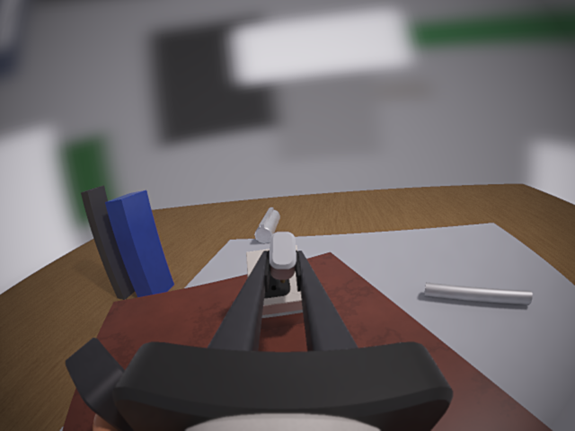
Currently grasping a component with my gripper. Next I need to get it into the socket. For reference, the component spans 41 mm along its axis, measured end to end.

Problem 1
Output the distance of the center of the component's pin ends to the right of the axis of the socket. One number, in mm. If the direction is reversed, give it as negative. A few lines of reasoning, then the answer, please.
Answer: Leading end at (282, 271), socket at (272, 278)
Gap along the axis ≈ 6.2 mm
Pushed straight in, it lands at (283, 274)
Its miss has a component of 11.2 px to the right
Scale that way ≈ 1.1 px/mm
Offset = 11.2 / 1.1 = 10.2 mm
Answer: 10.2

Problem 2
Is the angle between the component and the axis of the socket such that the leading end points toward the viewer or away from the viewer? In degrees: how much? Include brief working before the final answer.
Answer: Leading end at (282, 271)
30 mm back along its center line: (282, 254)
If it were straight, that would be at (280, 256)
The difference has a component of 0.6 px away from the viewer
At about 1.12 px/mm, that's 0.6 / 1.12 = 0.5 mm
Its rear end leans asin(0.5 / 30) = 1° that way, so its leading end points toward the viewer
Answer: Toward, 1°

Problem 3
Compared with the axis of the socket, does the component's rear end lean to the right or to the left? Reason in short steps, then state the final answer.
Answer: Leading end at (282, 271)
30 mm back along its center line: (282, 254)
If it were straight, that would be at (280, 256)
The difference has a component of 2.7 px to the right
At about 1.27 px/mm, that's 2.7 / 1.27 = 2.1 mm
Its rear end leans asin(2.1 / 30) = 4° that way, so its leading end points to the left
Answer: Right

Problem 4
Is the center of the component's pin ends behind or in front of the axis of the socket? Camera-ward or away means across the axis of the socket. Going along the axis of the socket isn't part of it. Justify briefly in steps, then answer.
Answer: Leading end at (282, 271), socket at (272, 278)
Gap along the axis ≈ 6.2 mm
Pushed straight in, it lands at (283, 274)
Its miss has a component of 1.7 px away from the viewer
Scale that way ≈ 1.0 px/mm
Offset = 1.7 / 1.0 = 1.7 mm
Answer: Behind

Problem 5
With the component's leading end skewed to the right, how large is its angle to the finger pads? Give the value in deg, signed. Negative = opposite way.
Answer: 0

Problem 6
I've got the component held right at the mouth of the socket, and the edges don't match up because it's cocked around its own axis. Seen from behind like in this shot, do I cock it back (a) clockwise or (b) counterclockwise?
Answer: b

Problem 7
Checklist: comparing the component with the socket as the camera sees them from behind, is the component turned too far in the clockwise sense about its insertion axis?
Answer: Yes

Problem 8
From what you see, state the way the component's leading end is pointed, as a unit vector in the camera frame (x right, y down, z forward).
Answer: [0.00, 0.61, 0.79]

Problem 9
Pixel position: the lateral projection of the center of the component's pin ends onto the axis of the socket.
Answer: (271, 275)
